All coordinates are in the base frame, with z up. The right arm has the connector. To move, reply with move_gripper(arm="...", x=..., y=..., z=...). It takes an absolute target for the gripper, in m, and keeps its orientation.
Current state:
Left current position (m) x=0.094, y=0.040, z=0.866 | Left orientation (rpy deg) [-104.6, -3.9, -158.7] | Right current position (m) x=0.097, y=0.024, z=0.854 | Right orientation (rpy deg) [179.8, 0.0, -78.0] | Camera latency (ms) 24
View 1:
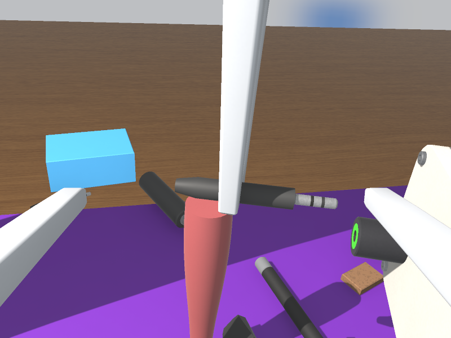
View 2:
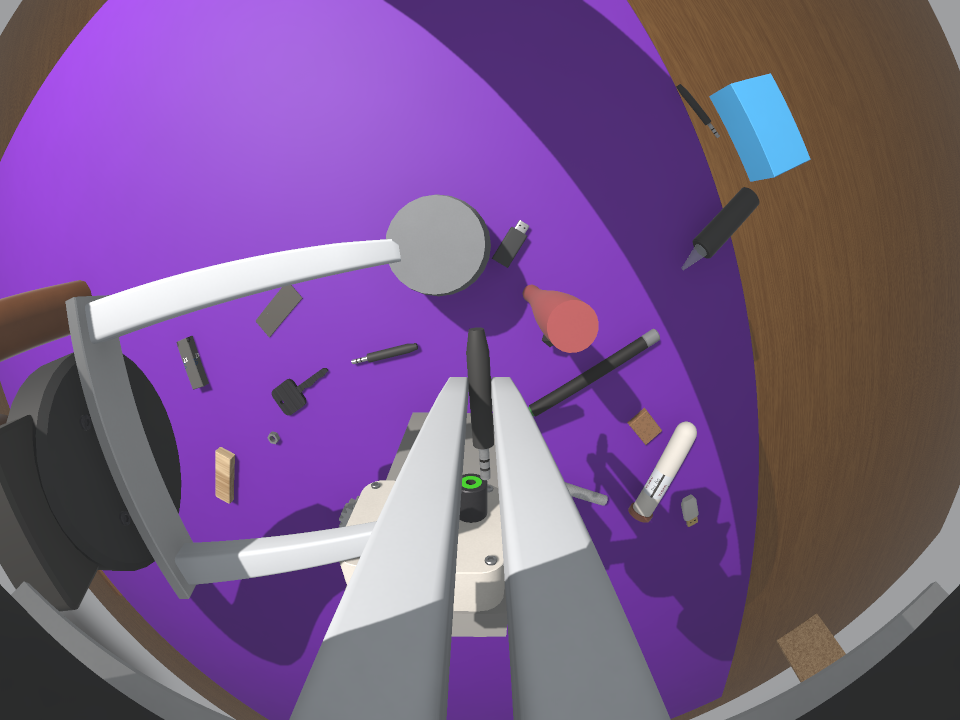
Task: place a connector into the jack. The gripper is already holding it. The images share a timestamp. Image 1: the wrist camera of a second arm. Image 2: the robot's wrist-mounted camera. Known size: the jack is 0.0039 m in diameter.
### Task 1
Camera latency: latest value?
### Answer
24 ms
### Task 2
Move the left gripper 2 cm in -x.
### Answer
move_gripper(arm="left", x=0.074, y=0.040, z=0.866)
